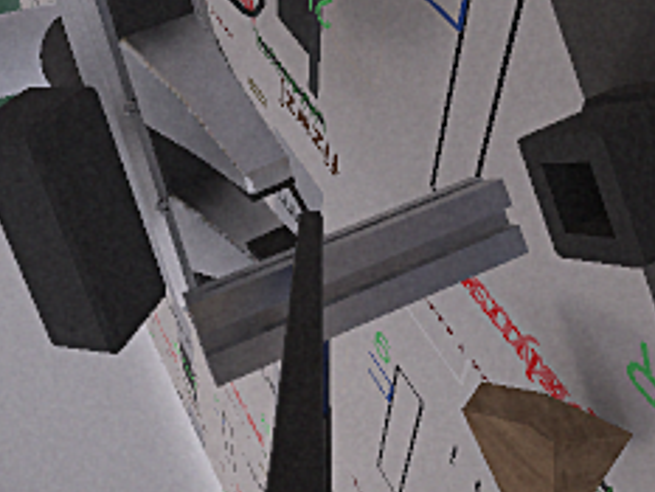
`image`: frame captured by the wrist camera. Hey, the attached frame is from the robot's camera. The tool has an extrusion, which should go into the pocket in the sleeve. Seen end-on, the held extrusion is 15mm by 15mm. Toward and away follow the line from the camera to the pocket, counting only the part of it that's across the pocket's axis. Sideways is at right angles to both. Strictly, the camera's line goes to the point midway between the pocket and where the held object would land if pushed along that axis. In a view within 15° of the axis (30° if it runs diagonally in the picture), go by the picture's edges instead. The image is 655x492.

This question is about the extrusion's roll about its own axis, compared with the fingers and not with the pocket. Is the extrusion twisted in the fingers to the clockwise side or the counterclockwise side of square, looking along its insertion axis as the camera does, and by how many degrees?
the counterclockwise side, 31 degrees

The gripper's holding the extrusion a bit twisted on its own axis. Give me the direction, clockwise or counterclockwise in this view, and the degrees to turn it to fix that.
Clockwise, 31°

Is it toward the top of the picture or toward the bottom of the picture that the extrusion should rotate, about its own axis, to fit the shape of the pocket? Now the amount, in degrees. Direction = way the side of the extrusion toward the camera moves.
2° down

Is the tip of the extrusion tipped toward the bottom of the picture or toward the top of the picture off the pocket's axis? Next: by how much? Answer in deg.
3° down

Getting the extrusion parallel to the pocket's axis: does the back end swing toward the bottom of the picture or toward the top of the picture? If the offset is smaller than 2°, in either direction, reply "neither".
down

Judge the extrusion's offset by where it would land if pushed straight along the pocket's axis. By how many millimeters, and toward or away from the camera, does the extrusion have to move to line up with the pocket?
2 mm away from the camera.

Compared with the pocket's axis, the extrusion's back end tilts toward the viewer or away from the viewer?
away

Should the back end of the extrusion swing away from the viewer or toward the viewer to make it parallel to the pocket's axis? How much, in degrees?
8° toward
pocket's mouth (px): (576, 199)
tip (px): (499, 213)
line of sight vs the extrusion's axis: 68°
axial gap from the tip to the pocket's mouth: 19 mm
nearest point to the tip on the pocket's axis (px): (505, 234)
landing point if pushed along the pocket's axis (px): (571, 178)
